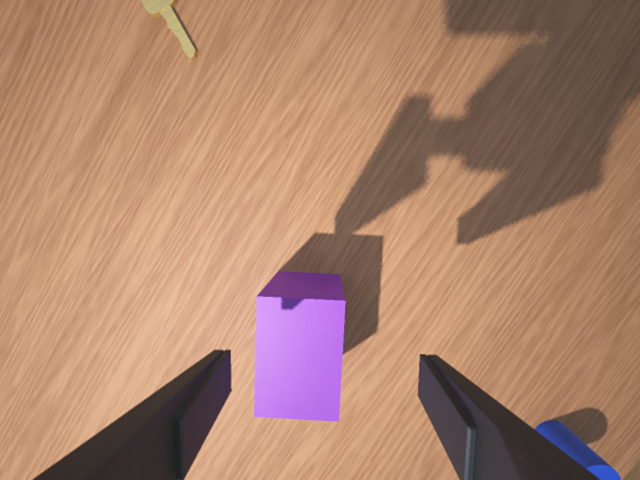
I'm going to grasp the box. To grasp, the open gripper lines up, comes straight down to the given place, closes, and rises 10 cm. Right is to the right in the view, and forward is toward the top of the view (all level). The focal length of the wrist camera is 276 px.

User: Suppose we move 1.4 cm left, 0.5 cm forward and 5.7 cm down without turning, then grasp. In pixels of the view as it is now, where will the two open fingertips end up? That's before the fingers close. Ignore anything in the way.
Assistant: [240, 304] and [358, 307]

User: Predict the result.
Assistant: It's held firmly, and lifts cleanly.
